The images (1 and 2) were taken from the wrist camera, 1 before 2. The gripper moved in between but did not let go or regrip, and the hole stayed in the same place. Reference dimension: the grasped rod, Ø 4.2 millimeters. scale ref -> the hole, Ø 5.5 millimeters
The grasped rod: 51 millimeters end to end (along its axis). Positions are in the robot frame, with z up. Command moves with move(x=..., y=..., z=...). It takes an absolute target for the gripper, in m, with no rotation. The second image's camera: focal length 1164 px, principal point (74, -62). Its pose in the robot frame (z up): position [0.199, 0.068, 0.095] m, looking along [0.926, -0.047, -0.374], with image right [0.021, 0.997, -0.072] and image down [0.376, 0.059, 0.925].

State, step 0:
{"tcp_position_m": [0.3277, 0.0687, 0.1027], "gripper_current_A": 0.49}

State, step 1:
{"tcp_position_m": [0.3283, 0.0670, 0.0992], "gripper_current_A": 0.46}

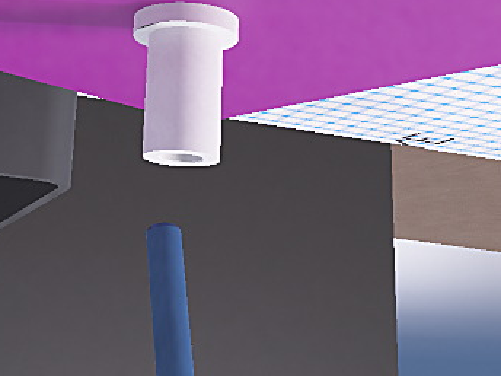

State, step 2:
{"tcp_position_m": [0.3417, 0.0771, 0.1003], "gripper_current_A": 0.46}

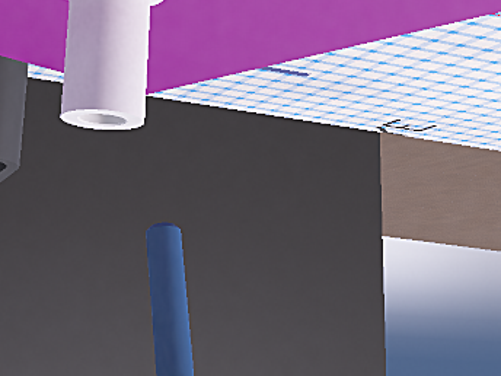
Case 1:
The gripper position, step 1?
[0.3283, 0.0670, 0.0992]
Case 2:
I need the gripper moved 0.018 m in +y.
move(x=0.3417, y=0.0951, z=0.1003)
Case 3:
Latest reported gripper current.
0.46 A
